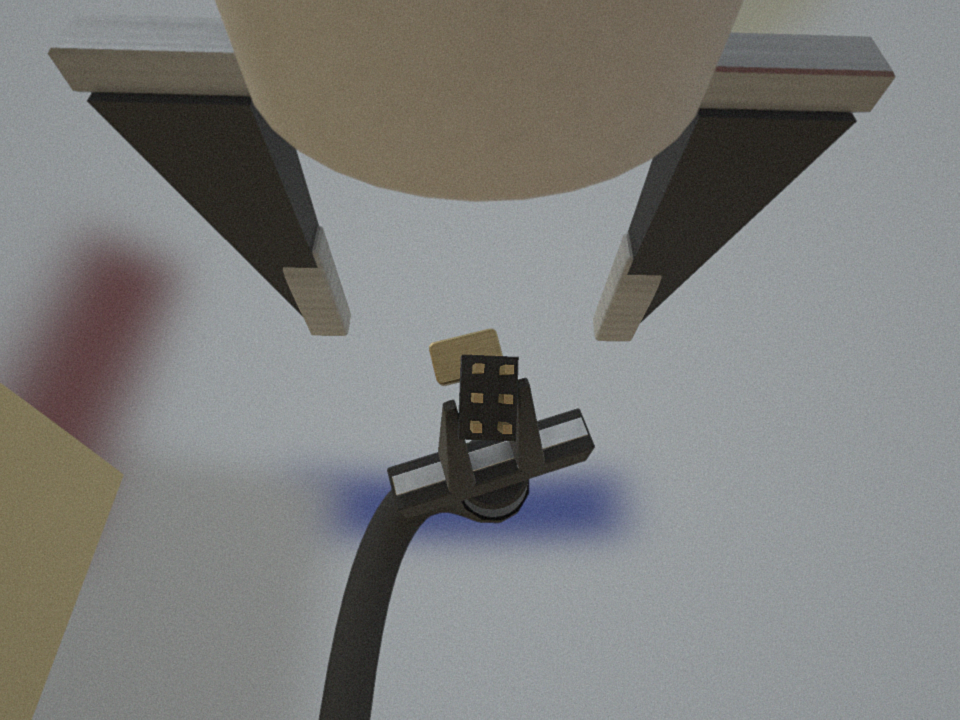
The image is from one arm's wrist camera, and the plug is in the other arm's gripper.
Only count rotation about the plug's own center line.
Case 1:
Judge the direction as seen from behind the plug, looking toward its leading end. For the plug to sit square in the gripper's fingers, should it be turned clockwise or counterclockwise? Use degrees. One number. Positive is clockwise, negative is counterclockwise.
19

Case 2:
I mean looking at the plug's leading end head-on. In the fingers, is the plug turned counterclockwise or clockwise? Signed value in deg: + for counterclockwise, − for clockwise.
-19
